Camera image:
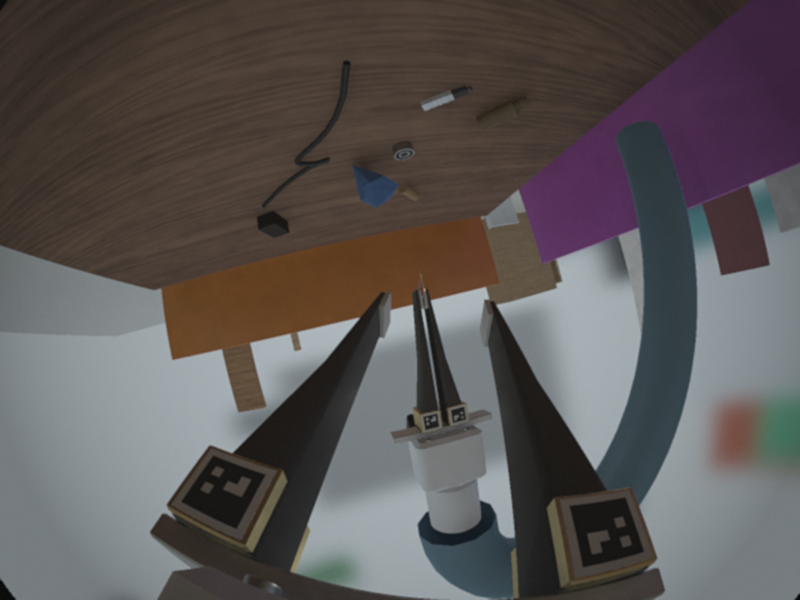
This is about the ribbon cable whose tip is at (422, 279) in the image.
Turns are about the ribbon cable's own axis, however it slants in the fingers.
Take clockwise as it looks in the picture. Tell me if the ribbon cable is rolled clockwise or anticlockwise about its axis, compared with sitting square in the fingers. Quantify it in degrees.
6 degrees clockwise
